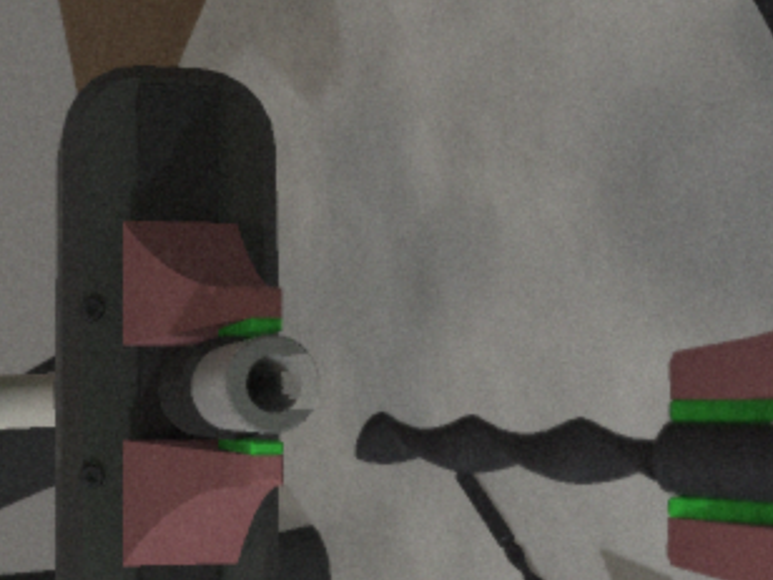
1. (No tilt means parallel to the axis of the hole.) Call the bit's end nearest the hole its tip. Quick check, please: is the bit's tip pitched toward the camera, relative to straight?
Yes

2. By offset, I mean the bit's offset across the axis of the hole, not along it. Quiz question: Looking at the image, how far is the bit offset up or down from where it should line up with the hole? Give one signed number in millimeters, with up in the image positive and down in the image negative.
-6.5 mm

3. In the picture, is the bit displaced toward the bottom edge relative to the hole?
Yes

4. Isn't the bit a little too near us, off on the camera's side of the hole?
No

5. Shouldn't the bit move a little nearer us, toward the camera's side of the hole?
Yes

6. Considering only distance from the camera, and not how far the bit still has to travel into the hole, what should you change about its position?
Move it closer to the camera
